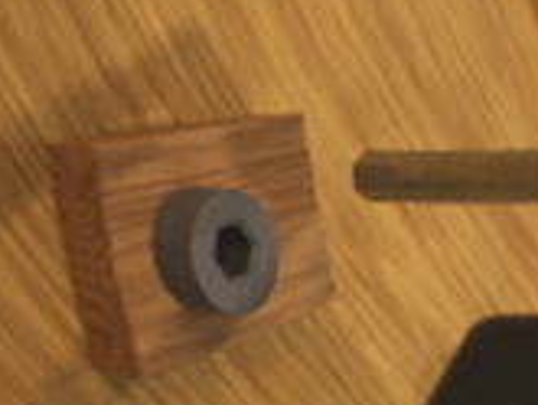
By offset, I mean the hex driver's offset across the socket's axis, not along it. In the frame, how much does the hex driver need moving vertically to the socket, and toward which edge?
12.2 mm, toward the bottom edge

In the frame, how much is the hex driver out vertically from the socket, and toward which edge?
12.2 mm, toward the top edge

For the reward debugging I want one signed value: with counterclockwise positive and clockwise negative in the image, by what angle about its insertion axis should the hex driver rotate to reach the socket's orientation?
-23°

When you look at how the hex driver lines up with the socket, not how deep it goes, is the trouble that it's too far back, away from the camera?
Yes

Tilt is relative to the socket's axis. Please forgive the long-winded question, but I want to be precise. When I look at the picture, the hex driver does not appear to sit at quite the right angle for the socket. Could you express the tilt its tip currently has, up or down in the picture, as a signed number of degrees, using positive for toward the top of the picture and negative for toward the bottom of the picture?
+2°
